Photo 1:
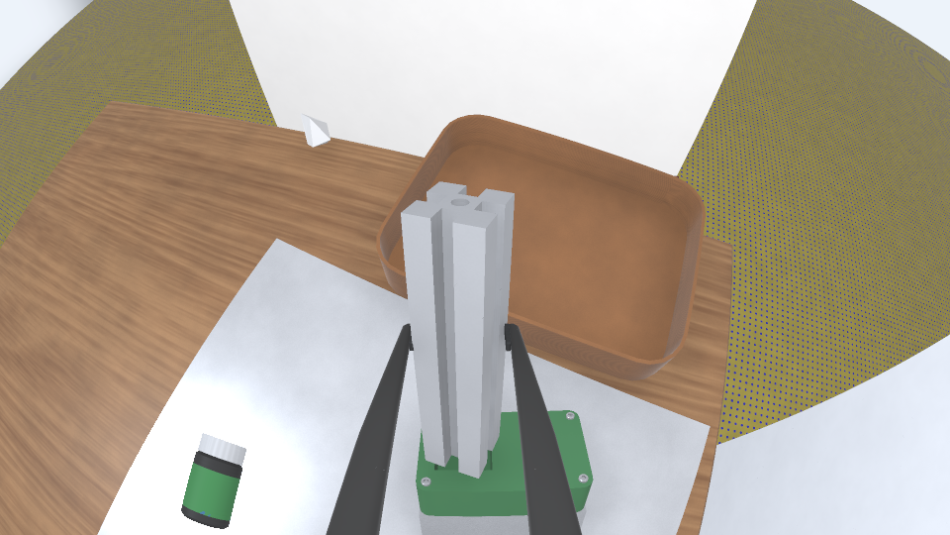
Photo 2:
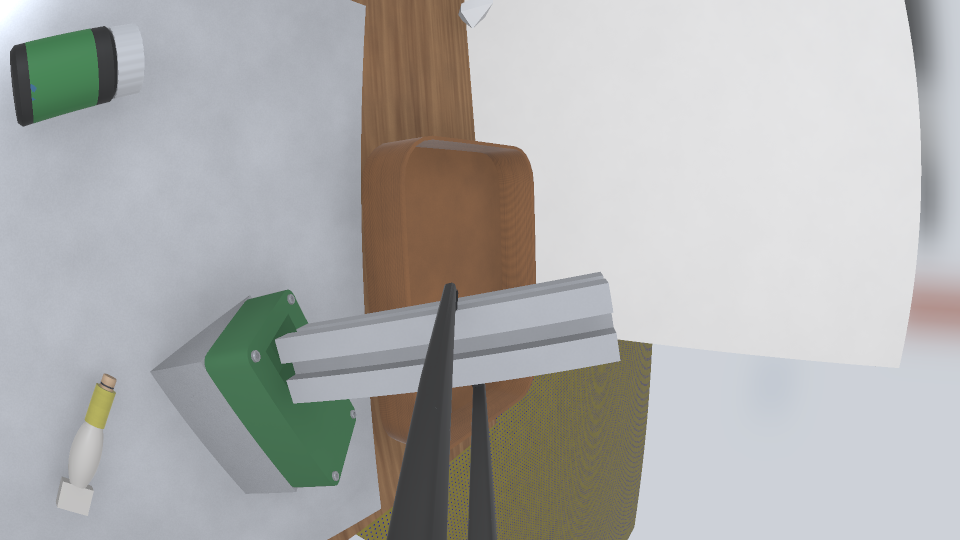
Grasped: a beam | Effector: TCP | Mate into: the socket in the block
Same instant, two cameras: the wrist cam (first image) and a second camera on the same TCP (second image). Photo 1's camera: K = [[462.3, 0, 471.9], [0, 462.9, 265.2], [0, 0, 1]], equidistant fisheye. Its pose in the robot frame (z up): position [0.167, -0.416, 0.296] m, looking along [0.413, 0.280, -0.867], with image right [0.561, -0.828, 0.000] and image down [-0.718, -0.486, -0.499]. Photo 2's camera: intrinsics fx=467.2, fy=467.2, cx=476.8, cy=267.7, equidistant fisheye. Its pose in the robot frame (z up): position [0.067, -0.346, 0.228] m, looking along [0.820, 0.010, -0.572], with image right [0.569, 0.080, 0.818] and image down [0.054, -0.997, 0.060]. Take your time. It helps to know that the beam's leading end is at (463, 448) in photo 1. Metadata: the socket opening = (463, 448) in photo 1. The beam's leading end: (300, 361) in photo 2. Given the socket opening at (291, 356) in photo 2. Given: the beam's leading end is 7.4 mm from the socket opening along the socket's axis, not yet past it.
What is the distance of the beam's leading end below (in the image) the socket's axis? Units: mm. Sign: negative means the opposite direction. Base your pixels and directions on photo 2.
+3

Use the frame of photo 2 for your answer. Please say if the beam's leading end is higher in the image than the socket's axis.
no

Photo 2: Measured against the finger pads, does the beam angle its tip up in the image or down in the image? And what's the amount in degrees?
0°

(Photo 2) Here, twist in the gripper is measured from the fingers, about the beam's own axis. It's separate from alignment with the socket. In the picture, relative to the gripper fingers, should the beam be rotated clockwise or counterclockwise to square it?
It should be rotated counterclockwise.

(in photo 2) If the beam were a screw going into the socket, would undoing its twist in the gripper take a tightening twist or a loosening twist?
It would take a loosening twist of 22 degrees.

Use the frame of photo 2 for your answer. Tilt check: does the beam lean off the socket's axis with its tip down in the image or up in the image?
up

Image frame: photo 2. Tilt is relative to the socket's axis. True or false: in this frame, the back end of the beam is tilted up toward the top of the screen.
False

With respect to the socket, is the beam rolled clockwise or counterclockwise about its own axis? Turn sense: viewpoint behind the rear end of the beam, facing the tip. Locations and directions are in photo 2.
clockwise

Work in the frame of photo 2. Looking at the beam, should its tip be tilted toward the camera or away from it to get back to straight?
toward

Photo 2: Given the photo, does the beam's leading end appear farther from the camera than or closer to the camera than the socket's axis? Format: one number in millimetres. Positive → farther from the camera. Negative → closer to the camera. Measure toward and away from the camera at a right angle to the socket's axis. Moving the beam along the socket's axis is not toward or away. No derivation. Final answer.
-5

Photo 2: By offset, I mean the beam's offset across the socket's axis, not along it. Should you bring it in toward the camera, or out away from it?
Out away from it
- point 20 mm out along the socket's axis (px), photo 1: (463, 424)
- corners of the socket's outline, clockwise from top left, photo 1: (437, 427), (490, 428), (492, 470), (434, 469)
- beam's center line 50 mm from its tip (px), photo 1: (462, 385)
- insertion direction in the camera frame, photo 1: [0.00, 0.88, 0.48]
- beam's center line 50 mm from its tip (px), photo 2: (396, 349)
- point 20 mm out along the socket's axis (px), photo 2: (326, 350)
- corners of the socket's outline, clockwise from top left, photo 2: (288, 313), (313, 361), (295, 401), (265, 351)
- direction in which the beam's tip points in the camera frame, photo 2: [-0.97, 0.18, 0.18]
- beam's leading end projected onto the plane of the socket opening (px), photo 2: (287, 364)
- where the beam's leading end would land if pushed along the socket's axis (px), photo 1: (463, 456)
